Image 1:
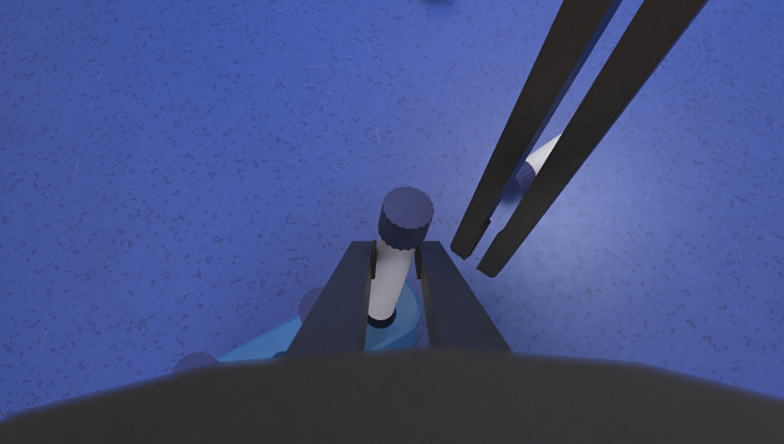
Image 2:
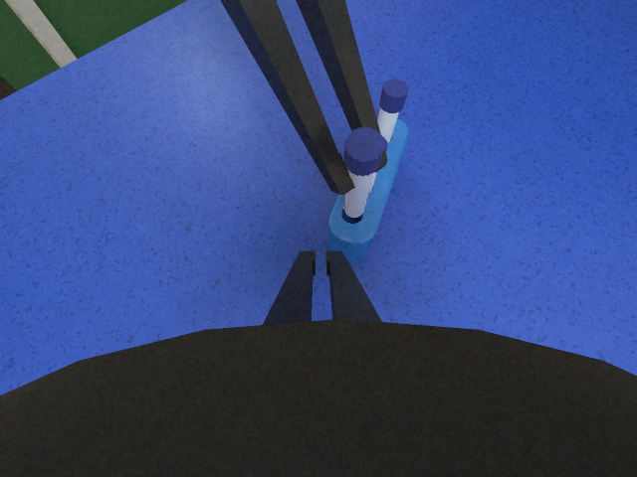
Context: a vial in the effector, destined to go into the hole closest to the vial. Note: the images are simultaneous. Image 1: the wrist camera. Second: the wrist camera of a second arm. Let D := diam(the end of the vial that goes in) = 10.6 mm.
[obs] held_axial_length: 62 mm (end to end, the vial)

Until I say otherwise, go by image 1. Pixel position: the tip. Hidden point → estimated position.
(379,307)
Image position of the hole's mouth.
(380,312)
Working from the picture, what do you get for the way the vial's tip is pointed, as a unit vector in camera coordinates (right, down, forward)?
[-0.14, 0.55, 0.83]
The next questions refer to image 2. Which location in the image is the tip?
(354,208)
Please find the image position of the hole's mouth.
(352,213)
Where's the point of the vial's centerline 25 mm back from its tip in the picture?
(357,189)
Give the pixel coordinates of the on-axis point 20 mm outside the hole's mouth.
(356,194)
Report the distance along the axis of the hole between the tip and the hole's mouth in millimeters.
5.8 mm
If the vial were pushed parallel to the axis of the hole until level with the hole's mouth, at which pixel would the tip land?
(352,214)
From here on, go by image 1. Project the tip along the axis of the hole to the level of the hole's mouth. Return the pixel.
(380,312)
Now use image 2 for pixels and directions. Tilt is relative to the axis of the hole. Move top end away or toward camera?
away
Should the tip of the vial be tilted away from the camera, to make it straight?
No
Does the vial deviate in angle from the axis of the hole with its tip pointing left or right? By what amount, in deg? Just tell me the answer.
right, 1°
